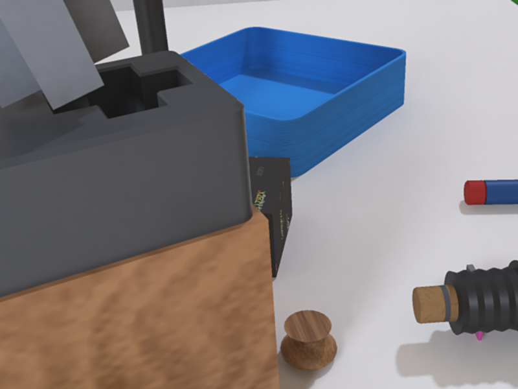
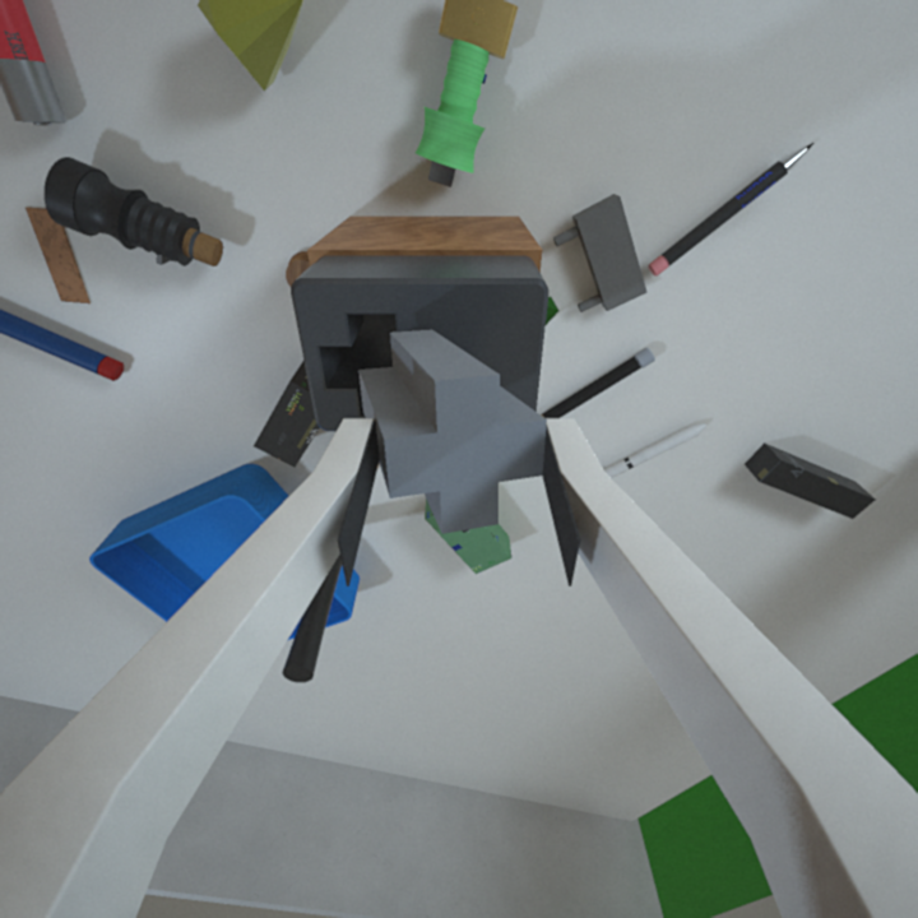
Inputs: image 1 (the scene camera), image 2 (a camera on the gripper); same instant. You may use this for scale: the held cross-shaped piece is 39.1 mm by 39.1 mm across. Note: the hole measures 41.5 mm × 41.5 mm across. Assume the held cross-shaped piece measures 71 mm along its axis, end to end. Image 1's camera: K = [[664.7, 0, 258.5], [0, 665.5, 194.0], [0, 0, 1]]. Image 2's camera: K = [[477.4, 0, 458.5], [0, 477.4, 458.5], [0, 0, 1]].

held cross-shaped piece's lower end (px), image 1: (60, 65)
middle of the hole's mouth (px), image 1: (120, 88)
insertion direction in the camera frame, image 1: [0.06, 0.87, 0.50]
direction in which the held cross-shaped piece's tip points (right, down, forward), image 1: [0.22, 0.67, 0.71]
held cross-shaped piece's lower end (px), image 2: (414, 385)
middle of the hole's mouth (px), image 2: (376, 369)
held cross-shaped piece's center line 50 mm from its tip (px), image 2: (448, 430)
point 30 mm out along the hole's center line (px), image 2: (363, 406)
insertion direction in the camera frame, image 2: [0.00, -0.57, 0.82]
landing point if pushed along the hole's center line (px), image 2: (416, 374)
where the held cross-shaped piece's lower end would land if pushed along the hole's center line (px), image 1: (67, 96)
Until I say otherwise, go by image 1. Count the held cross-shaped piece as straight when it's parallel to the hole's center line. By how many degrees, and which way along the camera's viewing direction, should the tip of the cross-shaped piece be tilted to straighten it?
14° toward the camera
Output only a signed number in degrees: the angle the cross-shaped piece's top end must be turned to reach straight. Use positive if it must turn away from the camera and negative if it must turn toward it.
14
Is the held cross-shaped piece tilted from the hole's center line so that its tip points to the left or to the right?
right
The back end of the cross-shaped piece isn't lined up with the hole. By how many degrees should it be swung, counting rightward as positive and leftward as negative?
+13°
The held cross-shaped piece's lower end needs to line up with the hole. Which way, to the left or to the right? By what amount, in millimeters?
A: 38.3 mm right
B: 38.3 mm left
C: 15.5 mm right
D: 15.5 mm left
C
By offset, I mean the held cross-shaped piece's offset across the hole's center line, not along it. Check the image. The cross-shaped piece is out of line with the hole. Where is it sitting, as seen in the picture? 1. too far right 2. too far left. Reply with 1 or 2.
2
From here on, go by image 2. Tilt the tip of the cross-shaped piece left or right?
Right
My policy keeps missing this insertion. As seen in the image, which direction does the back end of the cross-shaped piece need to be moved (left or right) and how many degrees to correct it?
Left, 11 degrees
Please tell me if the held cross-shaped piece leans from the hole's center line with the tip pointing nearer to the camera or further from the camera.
further
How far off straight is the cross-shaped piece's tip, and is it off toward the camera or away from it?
15°, away from the camera
